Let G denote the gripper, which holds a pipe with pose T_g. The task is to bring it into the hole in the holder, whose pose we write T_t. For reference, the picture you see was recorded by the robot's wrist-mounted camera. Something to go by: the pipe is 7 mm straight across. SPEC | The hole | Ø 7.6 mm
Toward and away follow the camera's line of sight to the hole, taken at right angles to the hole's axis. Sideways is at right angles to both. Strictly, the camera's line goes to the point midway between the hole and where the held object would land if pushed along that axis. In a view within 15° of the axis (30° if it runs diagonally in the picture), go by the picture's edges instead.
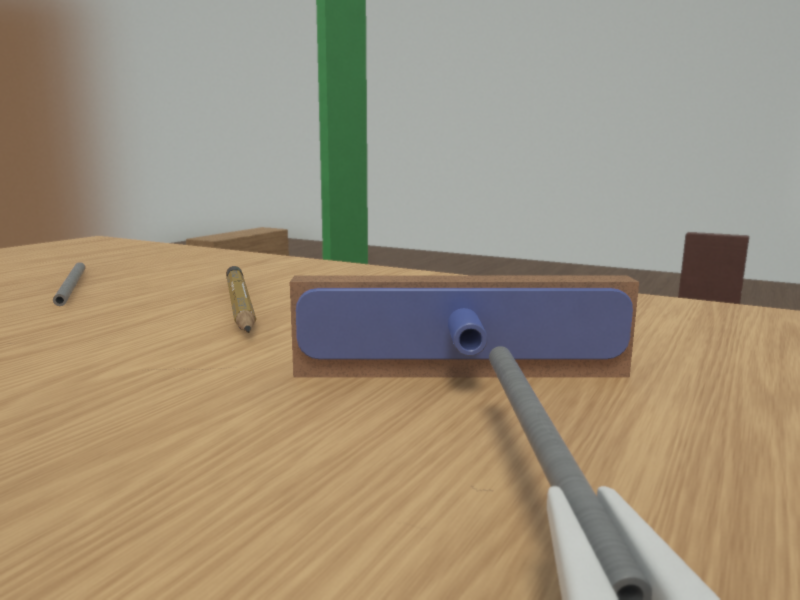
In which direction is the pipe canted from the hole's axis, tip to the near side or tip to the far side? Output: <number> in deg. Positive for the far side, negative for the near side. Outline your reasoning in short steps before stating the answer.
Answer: Tip at [500, 356]
50 mm back along its center line: [538, 427]
If it were straight, that would be at [536, 424]
The difference has a component of 2.8 px to the far side
At about 3.88 px/mm, that's 2.8 / 3.88 = 0.7 mm
Its back end leans asin(0.7 / 50) = 1° that way, so its tip points to the near side
Answer: -1

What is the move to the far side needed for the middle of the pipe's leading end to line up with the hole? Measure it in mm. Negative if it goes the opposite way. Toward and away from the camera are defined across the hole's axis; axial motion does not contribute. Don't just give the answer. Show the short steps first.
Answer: Tip at [500, 356], hole at [470, 339]
Gap along the axis ≈ 16.8 mm
Pushed straight in, it lands at [491, 340]
Its miss has a component of 9.8 px to the far side
Scale that way ≈ 2.81 px/mm
Offset = 9.8 / 2.81 = 3.5 mm
Answer: -3.5

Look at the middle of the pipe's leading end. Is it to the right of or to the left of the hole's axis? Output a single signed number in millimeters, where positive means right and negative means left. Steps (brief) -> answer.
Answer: Tip at [500, 356], hole at [470, 339]
Gap along the axis ≈ 16.8 mm
Pushed straight in, it lands at [491, 340]
Its miss has a component of 18.3 px right
Scale that way ≈ 2.98 px/mm
Offset = 18.3 / 2.98 = 6.1 mm
Answer: 6.1
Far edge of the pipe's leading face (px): [504, 366]
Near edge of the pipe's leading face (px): [495, 347]
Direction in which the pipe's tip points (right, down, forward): [-0.01, -0.26, 0.97]
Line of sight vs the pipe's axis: 22 deg
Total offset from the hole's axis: 7.1 mm
